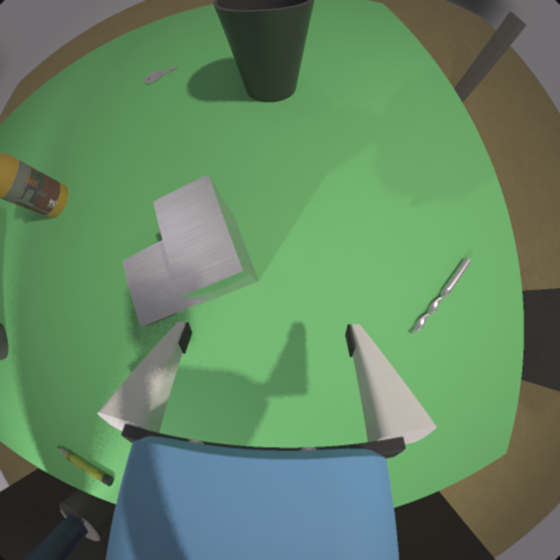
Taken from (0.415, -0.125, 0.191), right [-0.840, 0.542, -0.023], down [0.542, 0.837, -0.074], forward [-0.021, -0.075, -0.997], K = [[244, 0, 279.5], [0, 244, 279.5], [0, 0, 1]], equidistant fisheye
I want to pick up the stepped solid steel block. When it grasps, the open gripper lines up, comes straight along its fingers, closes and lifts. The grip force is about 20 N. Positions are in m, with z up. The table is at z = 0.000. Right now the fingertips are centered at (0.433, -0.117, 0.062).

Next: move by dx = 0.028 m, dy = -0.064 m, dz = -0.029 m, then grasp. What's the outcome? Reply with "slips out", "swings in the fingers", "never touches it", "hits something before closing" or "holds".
hits something before closing

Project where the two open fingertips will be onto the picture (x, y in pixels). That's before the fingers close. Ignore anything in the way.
(136, 266) and (245, 265)

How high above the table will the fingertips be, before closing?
0.033 m

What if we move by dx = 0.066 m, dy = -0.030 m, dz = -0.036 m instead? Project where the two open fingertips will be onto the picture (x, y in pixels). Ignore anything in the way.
(127, 330) and (228, 337)

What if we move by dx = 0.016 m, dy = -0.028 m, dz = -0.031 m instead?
(170, 299) and (291, 301)

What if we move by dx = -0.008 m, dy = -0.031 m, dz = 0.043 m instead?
(132, 261) and (347, 259)

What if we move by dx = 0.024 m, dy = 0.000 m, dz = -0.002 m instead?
(162, 346) and (308, 352)
